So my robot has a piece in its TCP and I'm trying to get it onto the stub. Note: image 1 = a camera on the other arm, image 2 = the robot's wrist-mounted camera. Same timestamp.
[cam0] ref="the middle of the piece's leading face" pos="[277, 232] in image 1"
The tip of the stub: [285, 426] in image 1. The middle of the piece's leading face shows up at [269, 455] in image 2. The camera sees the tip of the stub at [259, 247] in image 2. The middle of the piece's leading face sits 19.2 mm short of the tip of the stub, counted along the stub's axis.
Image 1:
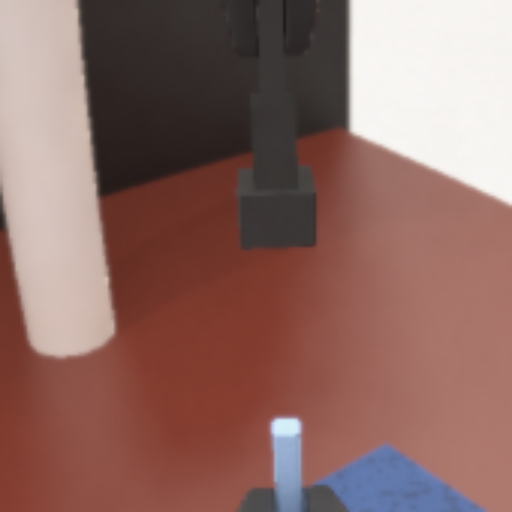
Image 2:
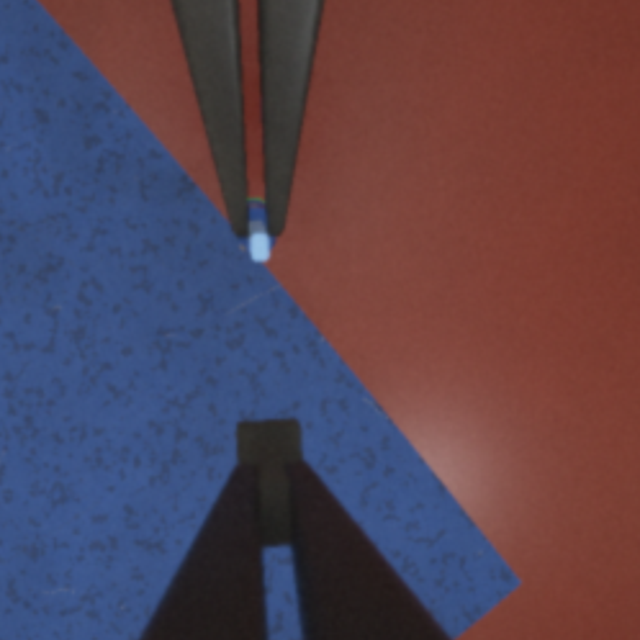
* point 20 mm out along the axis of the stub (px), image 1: [280, 293]
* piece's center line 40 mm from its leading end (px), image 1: [269, 7]
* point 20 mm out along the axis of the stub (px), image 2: [262, 256]
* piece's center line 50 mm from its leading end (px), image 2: [275, 513]
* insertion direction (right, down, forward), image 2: [-0.07, -0.31, 0.95]
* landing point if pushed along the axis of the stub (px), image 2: [266, 428]
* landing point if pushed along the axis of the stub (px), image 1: [281, 335]

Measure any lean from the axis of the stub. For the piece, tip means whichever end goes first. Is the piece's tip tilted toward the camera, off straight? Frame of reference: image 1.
No.

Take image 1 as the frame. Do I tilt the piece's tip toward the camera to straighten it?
Yes.

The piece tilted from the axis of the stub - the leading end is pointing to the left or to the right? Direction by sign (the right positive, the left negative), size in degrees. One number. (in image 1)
0

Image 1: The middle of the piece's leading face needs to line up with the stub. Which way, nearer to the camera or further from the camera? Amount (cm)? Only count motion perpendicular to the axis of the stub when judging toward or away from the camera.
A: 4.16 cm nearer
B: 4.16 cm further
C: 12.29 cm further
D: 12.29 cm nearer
A

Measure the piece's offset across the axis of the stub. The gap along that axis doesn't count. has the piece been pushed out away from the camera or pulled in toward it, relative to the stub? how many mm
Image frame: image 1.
pushed out away from the camera, 41.6 mm

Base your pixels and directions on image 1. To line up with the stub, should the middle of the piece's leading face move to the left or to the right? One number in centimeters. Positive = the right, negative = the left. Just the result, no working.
0.01

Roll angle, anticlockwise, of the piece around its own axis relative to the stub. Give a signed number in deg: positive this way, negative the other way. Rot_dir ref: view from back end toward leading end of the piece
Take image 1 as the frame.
0

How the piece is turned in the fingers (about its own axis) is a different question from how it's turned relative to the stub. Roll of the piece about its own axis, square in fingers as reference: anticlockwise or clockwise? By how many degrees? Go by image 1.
0°
